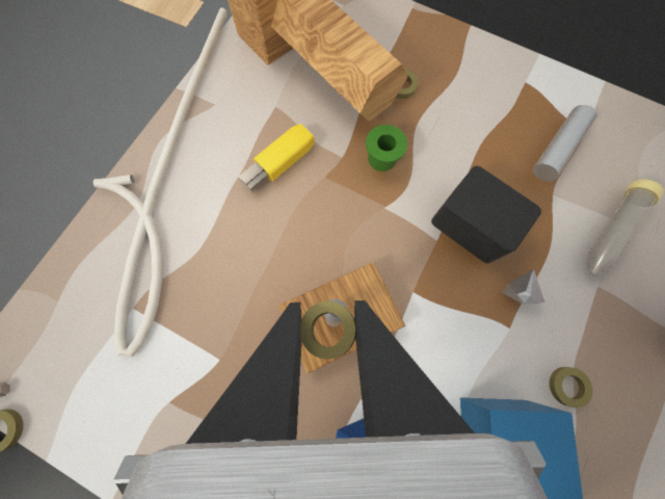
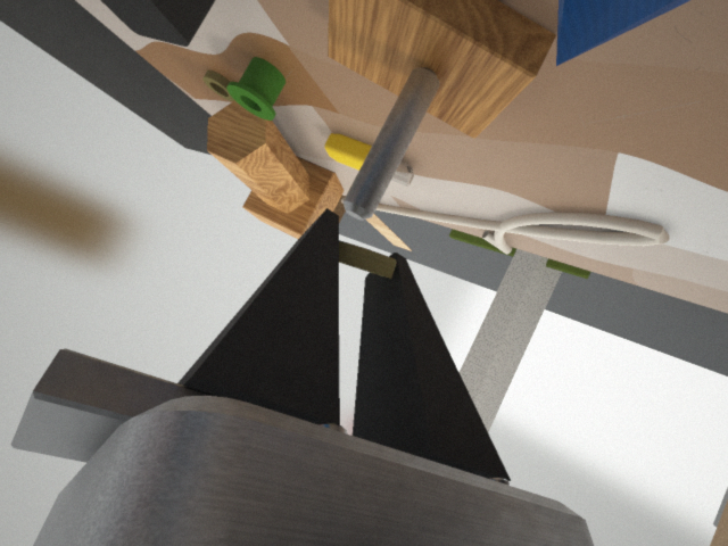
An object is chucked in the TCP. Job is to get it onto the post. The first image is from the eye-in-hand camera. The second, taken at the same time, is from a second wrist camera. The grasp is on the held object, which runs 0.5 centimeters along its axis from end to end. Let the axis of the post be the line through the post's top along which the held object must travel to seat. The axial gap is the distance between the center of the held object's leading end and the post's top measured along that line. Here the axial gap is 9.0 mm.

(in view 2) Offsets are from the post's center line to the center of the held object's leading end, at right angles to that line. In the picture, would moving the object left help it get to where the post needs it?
Yes

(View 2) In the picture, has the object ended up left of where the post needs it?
No

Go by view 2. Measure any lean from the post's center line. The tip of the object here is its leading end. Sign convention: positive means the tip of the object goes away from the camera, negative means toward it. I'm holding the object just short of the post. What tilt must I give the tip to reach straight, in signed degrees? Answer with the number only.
4

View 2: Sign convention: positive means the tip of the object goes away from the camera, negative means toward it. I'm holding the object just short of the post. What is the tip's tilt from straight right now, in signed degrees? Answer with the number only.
-4

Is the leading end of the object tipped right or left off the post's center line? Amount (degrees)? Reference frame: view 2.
Left, 10°

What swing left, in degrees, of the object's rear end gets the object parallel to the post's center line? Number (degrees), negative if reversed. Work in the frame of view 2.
+10

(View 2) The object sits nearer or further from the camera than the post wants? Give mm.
Nearer, 6.6 mm.

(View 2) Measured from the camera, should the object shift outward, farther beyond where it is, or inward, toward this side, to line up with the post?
Outward
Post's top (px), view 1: [335, 309]
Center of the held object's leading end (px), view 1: [329, 329]
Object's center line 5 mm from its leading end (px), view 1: [327, 329]
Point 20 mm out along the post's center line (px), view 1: [336, 304]
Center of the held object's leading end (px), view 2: [360, 249]
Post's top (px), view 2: [354, 215]
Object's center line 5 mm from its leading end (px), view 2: [354, 266]
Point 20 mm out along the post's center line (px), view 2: [322, 275]
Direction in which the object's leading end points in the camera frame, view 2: [0.30, -0.95, 0.01]
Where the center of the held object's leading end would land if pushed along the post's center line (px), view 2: [375, 220]
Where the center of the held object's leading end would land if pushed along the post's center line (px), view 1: [329, 330]
